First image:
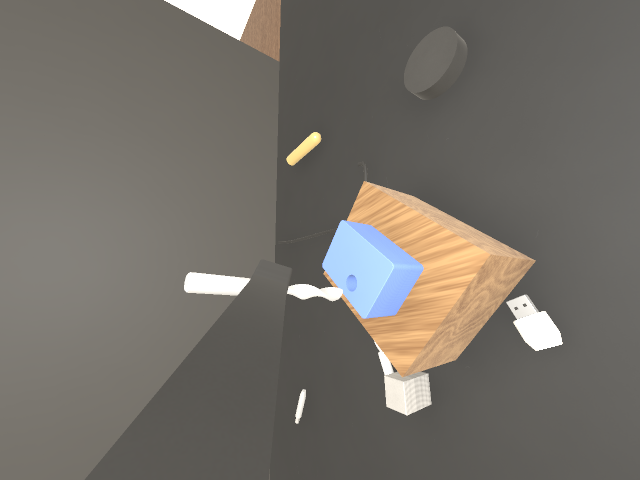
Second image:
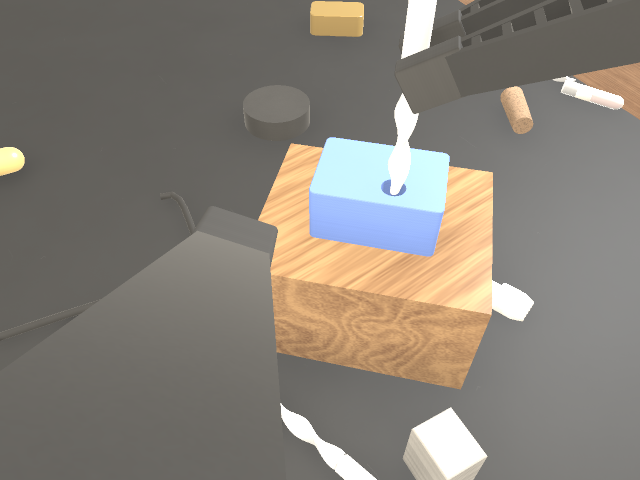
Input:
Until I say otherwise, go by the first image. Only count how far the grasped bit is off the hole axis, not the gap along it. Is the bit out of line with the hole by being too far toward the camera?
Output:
No
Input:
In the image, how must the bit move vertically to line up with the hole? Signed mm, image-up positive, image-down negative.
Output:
+7.3 mm
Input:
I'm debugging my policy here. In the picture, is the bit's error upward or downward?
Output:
Downward
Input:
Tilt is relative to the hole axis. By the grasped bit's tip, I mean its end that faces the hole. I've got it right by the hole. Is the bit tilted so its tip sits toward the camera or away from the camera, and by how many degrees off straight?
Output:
Tip away from the camera, 4°
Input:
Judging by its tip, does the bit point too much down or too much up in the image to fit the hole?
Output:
down
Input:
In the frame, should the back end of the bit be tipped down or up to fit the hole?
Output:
down
